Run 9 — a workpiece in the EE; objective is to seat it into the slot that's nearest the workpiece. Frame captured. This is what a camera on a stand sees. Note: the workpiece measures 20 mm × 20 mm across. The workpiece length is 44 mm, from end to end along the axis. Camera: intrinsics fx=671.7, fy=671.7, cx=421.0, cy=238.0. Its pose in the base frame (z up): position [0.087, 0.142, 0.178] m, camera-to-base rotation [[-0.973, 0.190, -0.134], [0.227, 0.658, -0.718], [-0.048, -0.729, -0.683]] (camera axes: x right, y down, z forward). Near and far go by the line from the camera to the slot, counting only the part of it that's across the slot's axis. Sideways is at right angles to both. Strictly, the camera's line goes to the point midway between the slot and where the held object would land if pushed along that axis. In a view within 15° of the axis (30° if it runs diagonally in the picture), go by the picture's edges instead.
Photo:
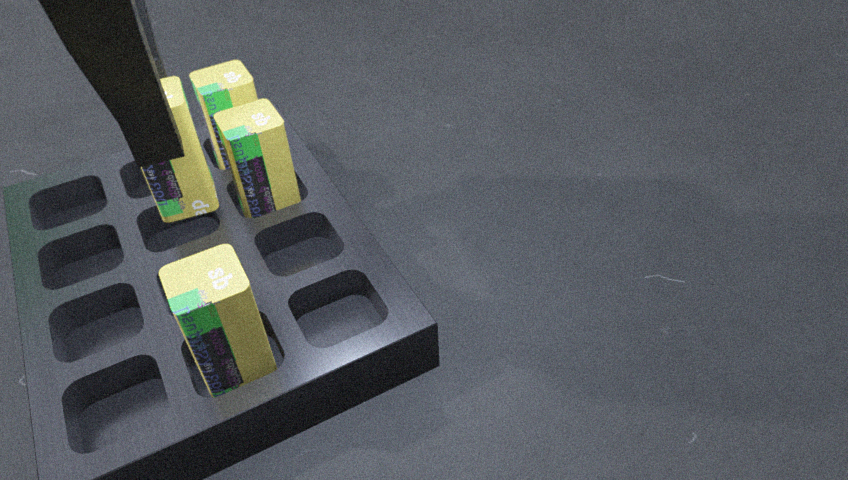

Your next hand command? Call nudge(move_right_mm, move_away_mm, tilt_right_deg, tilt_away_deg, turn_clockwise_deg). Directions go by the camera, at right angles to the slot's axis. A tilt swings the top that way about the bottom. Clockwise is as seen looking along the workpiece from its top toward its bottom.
nudge(-6.2, -6.4, 0, 0, -8)
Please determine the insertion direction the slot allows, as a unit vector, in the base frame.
[0.00, 0.00, -1.00]
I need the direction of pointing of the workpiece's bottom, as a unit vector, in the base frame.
[0.00, 0.00, -1.00]
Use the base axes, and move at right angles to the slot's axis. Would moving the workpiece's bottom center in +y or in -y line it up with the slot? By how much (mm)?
8 mm +y
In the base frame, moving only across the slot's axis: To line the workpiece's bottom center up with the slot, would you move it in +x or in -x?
+x
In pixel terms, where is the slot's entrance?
(177, 221)
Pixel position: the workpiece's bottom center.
(188, 200)
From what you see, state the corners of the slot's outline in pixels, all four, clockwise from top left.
(133, 213), (204, 189), (224, 229), (148, 256)
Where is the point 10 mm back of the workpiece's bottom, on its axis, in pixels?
(180, 178)
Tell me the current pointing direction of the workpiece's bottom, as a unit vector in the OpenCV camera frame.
[0.05, 0.73, 0.68]
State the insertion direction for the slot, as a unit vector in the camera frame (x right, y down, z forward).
[0.05, 0.73, 0.68]
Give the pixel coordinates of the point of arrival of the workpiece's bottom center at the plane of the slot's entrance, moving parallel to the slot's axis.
(190, 205)
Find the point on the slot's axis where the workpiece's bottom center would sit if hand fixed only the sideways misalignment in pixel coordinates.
(175, 215)
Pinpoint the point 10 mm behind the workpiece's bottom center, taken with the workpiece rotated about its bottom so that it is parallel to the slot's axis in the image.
(180, 178)
